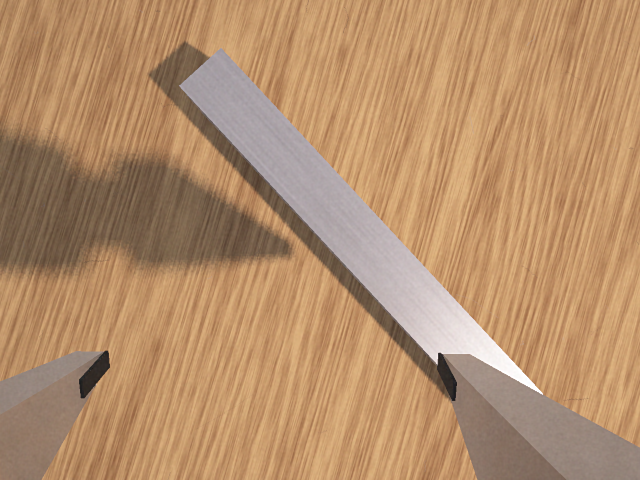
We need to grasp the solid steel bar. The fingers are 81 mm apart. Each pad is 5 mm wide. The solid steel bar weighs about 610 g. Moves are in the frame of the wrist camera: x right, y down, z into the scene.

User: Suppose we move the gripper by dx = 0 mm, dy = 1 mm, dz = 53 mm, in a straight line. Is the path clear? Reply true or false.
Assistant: false
